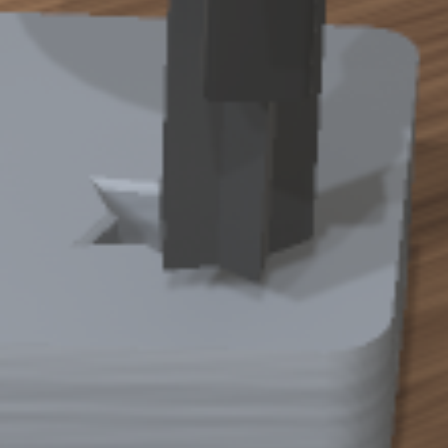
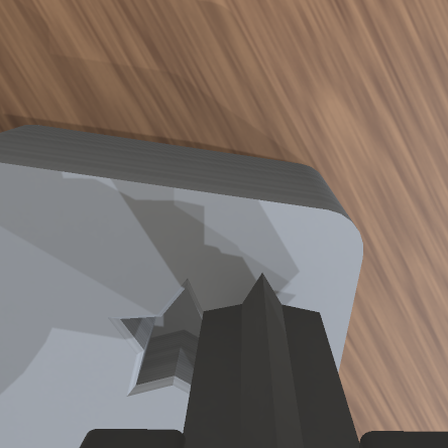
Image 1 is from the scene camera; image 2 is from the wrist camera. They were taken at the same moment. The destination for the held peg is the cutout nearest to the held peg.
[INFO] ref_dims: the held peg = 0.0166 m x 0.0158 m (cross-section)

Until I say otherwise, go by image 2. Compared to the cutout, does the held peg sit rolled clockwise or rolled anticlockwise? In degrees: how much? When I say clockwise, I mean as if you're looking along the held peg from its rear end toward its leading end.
anticlockwise, 8°

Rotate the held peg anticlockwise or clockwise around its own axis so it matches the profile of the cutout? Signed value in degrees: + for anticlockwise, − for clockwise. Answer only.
-8

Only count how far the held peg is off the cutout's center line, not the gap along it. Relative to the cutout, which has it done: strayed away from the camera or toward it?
toward
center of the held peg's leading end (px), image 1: x=229, y=242
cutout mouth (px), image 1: x=169, y=213
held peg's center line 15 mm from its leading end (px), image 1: x=234, y=123
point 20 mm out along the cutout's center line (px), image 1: x=171, y=59
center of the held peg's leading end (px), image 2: x=261, y=329
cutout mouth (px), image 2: x=177, y=348
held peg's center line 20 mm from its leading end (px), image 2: x=267, y=430
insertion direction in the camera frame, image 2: [-0.01, -0.20, 0.98]
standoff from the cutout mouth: 4 mm
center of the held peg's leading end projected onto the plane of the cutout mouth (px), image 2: x=260, y=314
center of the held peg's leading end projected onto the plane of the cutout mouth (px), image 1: x=228, y=274

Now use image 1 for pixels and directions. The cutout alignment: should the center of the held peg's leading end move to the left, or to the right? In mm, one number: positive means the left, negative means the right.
+6

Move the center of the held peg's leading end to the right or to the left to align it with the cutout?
left
